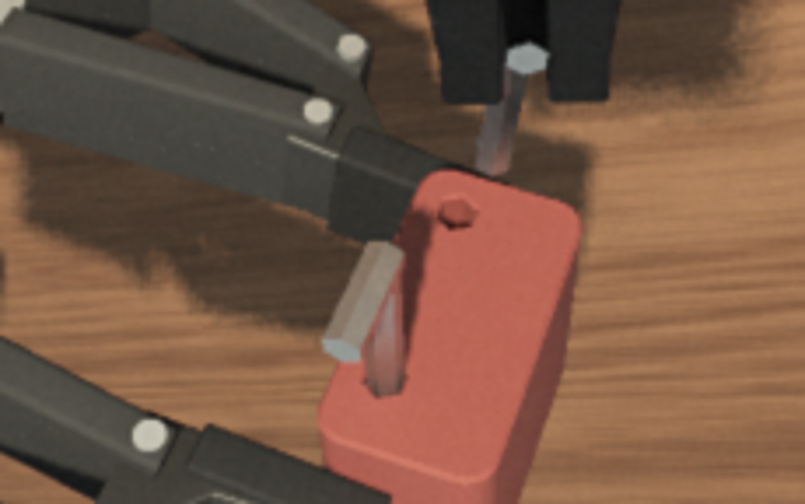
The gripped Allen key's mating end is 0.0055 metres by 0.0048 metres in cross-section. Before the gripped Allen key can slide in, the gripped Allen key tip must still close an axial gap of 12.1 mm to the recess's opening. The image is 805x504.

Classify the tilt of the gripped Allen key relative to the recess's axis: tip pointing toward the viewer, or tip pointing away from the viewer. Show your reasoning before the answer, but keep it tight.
If it were straight, the gripped Allen key would be seen about 36° from end-on
It's seen about 41° from end-on
Its rear end leans 41 - 36 = 5° away from the viewer, so its tip points toward the viewer
Final answer: toward
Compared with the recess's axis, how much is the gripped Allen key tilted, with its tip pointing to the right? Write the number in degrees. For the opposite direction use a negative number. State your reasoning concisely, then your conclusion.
Tip at [491, 163]
30 mm back along its center line: [521, 16]
If it were straight, that would be at [496, 26]
The difference has a component of 24.3 px to the right
At about 7.66 px/mm, that's 24.3 / 7.66 = 3.2 mm
Its rear end leans asin(3.2 / 30) = 6° that way, so its tip points to the left
Final answer: -6
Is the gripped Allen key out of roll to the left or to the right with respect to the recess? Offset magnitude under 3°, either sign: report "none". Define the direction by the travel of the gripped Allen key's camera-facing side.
right
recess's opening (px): [456, 211]
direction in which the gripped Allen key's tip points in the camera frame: [-0.13, 0.69, 0.71]
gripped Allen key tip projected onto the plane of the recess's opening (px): [489, 210]
